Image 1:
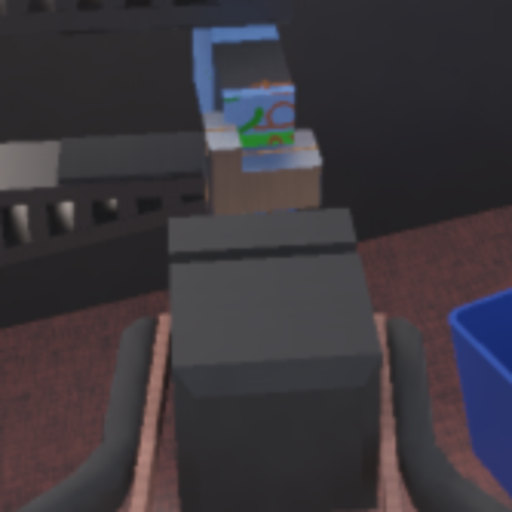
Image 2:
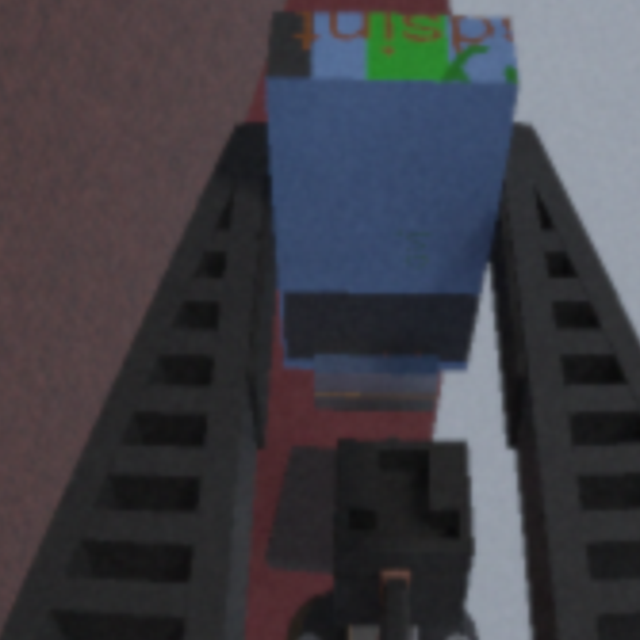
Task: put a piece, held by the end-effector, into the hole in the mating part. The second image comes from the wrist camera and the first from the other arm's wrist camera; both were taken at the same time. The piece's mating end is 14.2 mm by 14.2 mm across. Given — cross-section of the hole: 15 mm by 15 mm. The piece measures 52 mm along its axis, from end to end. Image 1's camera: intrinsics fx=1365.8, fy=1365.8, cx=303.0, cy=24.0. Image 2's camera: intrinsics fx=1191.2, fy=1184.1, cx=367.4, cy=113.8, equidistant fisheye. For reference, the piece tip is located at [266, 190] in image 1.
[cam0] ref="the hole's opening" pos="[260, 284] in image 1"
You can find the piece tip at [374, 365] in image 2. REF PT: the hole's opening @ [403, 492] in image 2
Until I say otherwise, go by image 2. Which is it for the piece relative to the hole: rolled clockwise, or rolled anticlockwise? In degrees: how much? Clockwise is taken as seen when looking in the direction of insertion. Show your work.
Across its leading end, its midline runs from [319, 364] to [428, 366]
Matched to the hole, that would run from [319, 364] to [428, 366]
So it's rolled about 0°
=> 0°
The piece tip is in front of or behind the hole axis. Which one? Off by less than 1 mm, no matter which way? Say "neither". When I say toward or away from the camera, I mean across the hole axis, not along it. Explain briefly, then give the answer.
Image 2: leading end at [374, 365], hole at [403, 492]
Image 1: leading end at [266, 190], hole at [260, 284]
Let g be the gap along the axis, d the offset away from image 2's camera, and s the offset to the right in image 2
s ≈ -4.7 mm
In image 2 it looks 15.6 mm out along the axis: 0.53 g + 0.85 d + 0.02 s = 15.6
In image 1 it looks 2.3 mm across the axis (right is positive): 1.0 d + 0.03 s = 2.3
Solving: g = 25.7 mm, d = 2.4 mm
=> Behind
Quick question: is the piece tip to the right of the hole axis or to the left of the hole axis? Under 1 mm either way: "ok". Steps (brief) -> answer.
Leading end at [374, 365], hole at [403, 492]
Gap along the axis ≈ 25.6 mm
Pushed straight in, it lands at [371, 476]
Its miss has a component of 33.4 px to the left
Scale that way ≈ 7.18 px/mm
Offset = 33.4 / 7.18 = 4.7 mm
=> Left
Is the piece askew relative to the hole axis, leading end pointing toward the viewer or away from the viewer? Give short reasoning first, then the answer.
If it were straight, the piece would be seen about 38° from end-on
It's seen about 35° from end-on
Its back end leans 38 - 35 = 3° toward the viewer, so its leading end points away from the viewer
=> Away
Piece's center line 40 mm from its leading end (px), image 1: [230, 46]
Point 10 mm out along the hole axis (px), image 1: [253, 232]
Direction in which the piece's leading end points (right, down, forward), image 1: [0.16, 0.44, -0.88]
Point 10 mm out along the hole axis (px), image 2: [406, 453]
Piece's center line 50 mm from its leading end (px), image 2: [391, 58]
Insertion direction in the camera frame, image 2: [-0.01, 0.77, 0.64]
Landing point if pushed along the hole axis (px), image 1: [284, 316]
